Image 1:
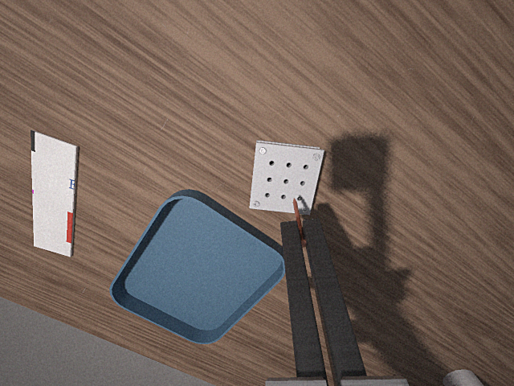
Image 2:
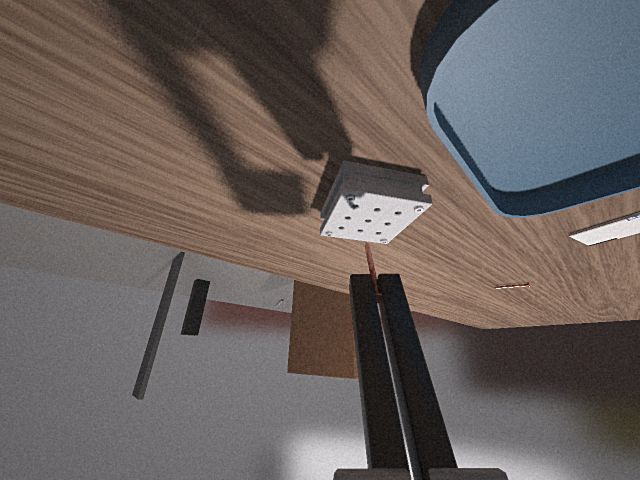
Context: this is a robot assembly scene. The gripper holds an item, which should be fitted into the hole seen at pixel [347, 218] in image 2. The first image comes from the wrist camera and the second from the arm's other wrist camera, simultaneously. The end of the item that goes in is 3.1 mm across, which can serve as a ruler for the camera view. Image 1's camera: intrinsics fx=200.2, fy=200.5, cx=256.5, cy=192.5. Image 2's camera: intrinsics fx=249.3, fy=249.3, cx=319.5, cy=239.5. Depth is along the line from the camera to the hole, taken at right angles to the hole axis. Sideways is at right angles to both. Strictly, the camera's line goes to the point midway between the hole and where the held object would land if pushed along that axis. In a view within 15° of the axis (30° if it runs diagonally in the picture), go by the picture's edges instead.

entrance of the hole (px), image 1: [302, 183]
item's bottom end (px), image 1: [294, 197]
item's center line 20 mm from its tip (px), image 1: [298, 218]
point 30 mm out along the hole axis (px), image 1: [311, 197]
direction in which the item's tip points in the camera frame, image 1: [0.00, -0.68, 0.74]
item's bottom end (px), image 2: [366, 241]
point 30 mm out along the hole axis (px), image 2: [348, 262]
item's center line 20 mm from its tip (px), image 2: [371, 267]
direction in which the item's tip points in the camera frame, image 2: [0.00, -0.68, 0.74]
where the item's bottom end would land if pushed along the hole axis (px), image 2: [364, 215]
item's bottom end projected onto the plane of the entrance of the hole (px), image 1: [290, 189]
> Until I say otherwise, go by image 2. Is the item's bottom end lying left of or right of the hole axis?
right
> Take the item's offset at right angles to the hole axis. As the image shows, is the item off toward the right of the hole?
Yes
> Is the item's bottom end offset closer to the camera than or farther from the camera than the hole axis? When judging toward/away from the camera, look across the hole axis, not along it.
closer
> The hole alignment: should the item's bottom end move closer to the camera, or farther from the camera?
farther
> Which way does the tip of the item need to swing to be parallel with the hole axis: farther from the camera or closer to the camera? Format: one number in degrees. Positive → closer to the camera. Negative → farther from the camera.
21
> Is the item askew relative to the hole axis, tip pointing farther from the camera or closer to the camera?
farther
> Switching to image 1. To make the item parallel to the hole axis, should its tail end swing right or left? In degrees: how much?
9 degrees right
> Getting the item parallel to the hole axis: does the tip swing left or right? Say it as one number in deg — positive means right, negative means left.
-9
